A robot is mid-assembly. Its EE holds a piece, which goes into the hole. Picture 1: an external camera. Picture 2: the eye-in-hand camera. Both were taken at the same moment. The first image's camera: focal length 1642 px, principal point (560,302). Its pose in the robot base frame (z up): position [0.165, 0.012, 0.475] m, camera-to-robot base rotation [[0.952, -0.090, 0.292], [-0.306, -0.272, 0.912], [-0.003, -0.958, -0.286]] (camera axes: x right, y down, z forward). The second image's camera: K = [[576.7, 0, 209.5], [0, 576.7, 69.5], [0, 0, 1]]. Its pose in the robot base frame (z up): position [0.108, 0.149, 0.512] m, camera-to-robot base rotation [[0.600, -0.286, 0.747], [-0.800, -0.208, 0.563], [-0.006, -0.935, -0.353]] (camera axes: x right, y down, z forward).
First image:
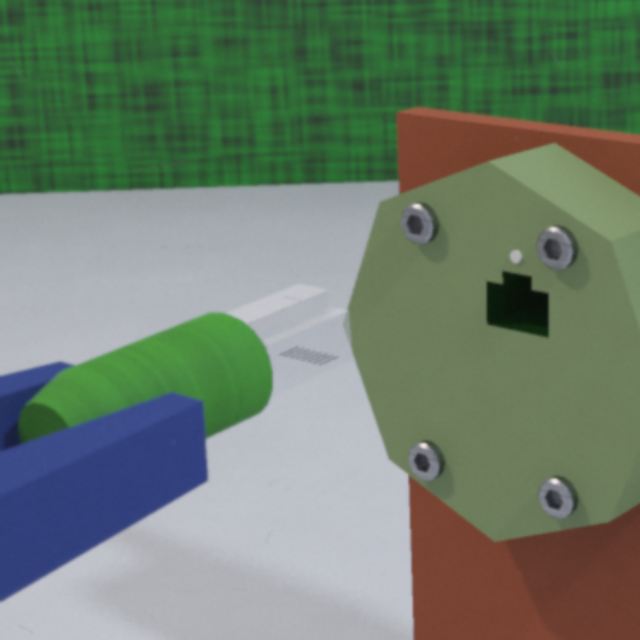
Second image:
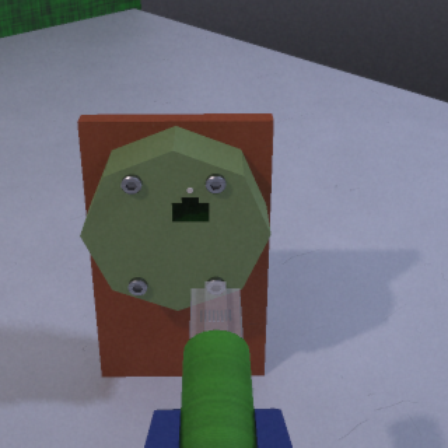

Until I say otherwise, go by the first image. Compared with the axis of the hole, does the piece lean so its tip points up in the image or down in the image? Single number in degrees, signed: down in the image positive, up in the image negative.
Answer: -3
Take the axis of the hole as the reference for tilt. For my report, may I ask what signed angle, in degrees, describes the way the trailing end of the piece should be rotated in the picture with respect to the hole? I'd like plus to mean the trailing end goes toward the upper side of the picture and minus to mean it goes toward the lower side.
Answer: +3°
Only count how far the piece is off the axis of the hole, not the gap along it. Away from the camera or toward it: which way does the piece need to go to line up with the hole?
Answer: away
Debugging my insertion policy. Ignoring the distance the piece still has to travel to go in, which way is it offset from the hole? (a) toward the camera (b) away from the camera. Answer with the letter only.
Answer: a
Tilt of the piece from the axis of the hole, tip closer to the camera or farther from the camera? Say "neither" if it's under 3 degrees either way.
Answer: neither
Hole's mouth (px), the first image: (517,309)
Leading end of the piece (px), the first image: (318,326)
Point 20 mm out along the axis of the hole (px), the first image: (437,341)
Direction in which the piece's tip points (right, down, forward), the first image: [0.57, -0.29, 0.77]
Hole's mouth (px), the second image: (190,212)
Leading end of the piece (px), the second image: (215,298)
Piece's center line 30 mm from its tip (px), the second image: (217,416)
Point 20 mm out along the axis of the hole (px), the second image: (188,251)
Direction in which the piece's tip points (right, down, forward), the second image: [0.00, -0.40, 0.91]
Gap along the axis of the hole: 53 mm
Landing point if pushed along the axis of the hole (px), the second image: (213,180)
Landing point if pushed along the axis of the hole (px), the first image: (556,241)
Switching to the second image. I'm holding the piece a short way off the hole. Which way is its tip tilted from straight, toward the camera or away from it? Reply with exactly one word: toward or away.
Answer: toward
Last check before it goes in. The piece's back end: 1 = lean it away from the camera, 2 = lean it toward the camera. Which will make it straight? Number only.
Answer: 2
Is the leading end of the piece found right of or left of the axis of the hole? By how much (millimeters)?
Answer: Right, 7 mm
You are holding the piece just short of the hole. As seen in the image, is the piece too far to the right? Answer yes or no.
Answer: Yes
